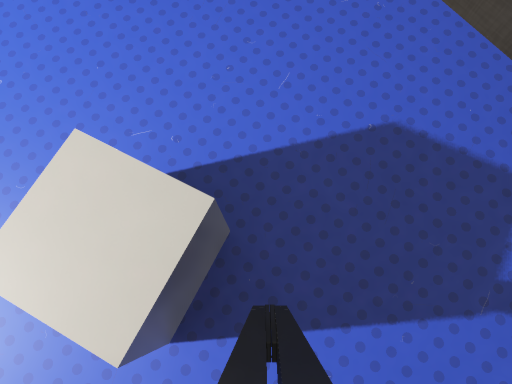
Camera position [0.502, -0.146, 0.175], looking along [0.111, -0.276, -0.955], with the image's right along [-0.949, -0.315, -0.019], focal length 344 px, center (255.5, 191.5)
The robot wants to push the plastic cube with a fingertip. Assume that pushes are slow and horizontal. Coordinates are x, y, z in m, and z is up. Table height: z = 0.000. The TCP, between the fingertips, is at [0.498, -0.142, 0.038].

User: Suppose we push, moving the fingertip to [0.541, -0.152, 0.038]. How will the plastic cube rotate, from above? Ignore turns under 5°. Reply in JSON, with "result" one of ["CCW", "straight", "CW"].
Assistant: {"result": "CCW"}

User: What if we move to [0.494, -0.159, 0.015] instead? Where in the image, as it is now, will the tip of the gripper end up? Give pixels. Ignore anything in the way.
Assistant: [288, 274]

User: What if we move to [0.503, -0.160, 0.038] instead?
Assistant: [271, 260]

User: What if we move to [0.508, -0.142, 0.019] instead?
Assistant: [245, 302]

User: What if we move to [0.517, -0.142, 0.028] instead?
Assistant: [223, 295]

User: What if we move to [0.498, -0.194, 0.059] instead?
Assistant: [314, 169]

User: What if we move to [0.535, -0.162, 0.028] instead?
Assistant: [201, 235]

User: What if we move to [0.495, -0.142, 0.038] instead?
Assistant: [275, 314]
